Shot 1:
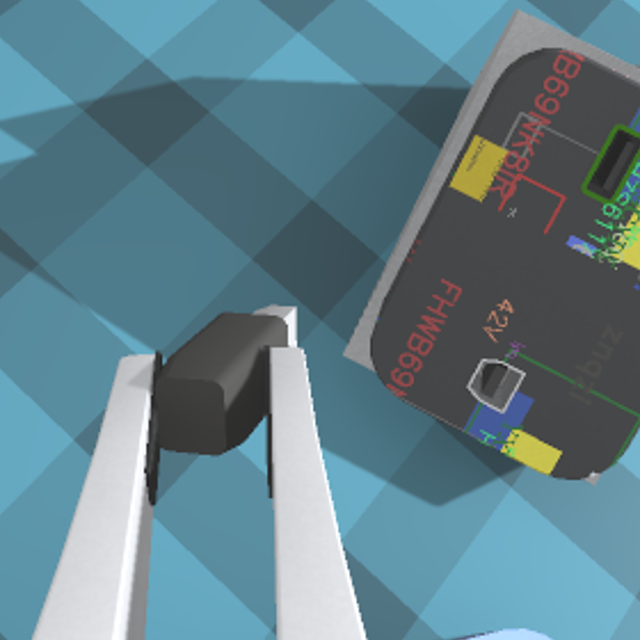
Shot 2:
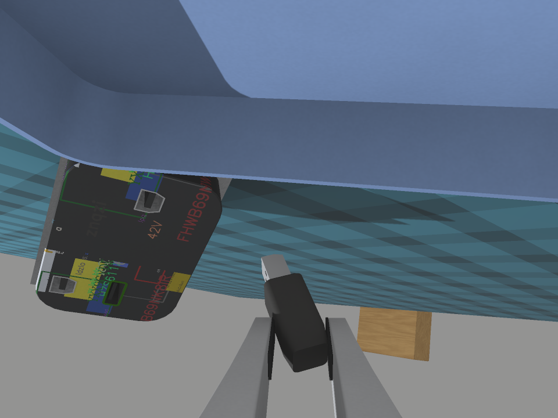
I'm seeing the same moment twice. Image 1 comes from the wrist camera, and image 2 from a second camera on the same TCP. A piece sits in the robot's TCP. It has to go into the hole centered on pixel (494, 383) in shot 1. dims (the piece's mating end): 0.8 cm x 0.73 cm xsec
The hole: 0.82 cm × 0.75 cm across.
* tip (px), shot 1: (276, 327)
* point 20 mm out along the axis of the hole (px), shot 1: (495, 427)
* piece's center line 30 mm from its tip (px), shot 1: (211, 394)
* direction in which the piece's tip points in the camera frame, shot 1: [0.25, -0.14, 0.96]
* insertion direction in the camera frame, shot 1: [0.14, -0.14, 0.98]
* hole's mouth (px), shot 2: (150, 202)
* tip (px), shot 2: (272, 262)
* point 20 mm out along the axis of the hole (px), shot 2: (148, 243)
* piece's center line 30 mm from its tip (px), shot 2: (301, 335)
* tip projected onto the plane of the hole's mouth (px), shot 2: (263, 223)
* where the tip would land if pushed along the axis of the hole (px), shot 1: (296, 294)

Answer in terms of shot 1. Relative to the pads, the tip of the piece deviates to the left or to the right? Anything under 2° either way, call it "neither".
right

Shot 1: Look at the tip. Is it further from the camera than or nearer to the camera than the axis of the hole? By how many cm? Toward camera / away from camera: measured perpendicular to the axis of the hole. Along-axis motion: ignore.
nearer, 0.64 cm

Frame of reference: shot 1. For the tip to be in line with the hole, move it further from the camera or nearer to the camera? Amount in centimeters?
further, 0.64 cm

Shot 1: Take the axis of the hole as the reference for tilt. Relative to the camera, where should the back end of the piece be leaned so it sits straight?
Toward the camera

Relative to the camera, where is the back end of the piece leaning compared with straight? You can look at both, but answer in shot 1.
Away from the camera

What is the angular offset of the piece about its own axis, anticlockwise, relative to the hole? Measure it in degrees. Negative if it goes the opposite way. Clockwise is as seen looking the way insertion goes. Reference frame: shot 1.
+27

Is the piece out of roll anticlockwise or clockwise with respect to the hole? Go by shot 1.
anticlockwise

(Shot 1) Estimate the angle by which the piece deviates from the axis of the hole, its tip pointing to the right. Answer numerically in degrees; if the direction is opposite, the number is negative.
+6
